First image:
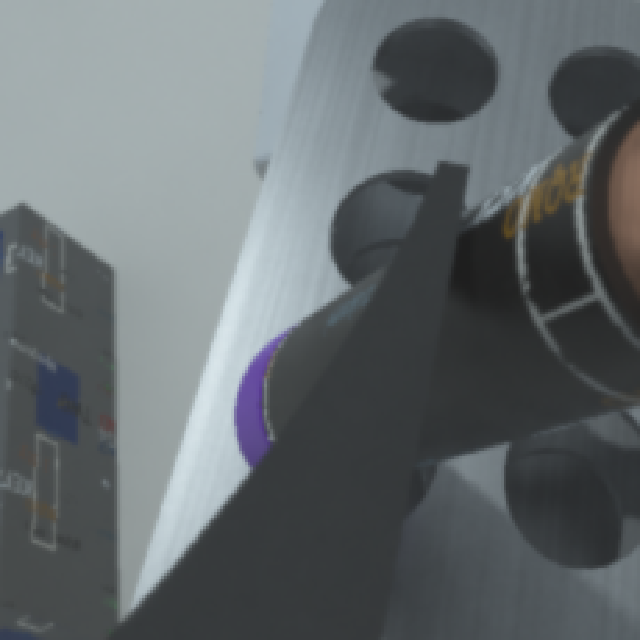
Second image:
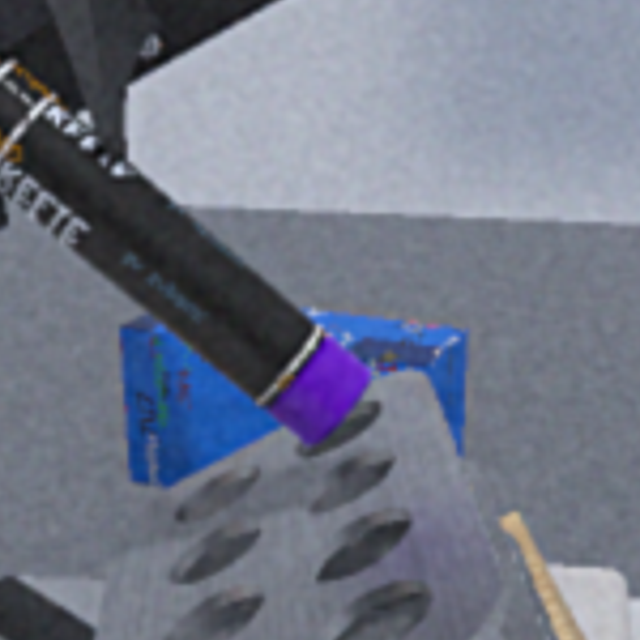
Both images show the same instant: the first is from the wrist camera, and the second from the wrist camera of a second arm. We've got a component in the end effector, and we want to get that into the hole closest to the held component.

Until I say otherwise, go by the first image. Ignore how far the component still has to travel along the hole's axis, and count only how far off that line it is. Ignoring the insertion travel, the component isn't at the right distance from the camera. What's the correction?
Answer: Bring it closer to the camera.
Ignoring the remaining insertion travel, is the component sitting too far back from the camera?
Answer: Yes.
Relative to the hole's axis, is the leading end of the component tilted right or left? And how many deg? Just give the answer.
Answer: 19° left
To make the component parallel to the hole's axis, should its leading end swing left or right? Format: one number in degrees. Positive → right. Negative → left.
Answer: 19
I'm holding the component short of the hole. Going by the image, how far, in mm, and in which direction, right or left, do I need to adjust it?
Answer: 5.7 mm, right
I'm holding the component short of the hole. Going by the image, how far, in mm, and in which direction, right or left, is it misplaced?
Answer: 5.7 mm, left
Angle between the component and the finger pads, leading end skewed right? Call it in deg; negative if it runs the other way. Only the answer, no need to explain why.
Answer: -20
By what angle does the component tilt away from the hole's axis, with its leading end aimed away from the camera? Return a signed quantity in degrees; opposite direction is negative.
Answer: 11
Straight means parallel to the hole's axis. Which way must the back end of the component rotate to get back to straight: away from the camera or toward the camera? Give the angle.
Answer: Away from the camera, 11°
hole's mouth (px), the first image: [358, 447]
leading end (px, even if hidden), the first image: [311, 408]
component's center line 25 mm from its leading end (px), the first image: [391, 371]
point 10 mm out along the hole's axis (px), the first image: [361, 421]
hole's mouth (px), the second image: [347, 480]
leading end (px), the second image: [342, 411]
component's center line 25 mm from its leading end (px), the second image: [235, 320]
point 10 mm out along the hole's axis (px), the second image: [321, 437]
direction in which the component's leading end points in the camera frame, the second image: [0.74, 0.61, 0.30]
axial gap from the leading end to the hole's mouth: 12.4 mm
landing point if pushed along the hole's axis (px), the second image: [375, 466]
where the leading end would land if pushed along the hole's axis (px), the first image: [311, 442]
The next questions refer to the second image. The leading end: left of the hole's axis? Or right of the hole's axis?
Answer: right
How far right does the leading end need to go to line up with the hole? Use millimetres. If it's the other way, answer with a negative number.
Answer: -5.8
